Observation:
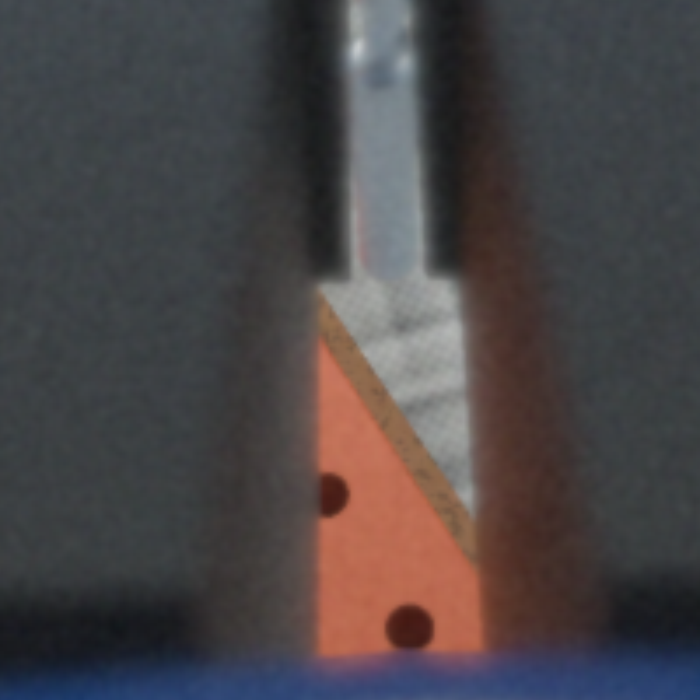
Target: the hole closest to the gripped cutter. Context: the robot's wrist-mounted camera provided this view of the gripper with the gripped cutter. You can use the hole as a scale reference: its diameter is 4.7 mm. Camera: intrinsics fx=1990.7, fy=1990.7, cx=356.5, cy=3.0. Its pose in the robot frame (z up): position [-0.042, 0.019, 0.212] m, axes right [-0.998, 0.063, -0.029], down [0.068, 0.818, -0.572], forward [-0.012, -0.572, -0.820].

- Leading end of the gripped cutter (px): (388, 256)
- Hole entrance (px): (409, 628)
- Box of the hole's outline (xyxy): [384, 603, 434, 653]
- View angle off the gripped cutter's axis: 27°
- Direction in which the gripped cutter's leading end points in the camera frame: [0.03, 0.57, 0.82]
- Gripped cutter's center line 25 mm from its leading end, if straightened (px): (381, 43)
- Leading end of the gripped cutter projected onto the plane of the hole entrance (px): (400, 608)
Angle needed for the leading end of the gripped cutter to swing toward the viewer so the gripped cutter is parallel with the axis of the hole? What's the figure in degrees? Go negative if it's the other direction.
0
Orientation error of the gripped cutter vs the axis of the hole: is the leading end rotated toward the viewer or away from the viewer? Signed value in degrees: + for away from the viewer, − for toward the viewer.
0
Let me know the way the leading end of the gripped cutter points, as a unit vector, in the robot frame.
[0.00, -0.01, -1.00]
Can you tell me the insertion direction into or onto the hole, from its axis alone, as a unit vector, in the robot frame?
[0.00, 0.00, -1.00]
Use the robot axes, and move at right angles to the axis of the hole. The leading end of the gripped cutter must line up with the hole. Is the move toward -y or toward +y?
+y
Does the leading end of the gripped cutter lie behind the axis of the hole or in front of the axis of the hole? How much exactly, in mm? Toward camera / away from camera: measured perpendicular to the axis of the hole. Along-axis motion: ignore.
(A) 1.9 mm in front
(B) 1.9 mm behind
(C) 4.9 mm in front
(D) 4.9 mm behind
B
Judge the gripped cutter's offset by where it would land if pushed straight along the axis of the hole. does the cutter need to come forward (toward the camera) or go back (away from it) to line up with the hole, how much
forward, 1.9 mm
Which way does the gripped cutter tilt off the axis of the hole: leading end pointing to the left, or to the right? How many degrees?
0°
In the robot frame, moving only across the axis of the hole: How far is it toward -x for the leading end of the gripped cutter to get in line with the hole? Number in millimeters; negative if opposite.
0.7
